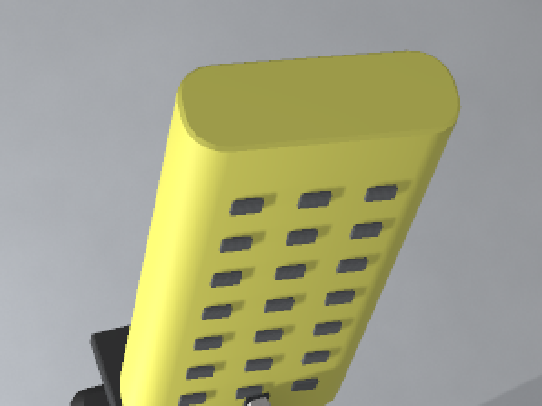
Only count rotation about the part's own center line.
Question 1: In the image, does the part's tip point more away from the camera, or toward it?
toward
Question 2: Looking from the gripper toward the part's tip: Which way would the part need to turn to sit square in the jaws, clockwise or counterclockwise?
clockwise
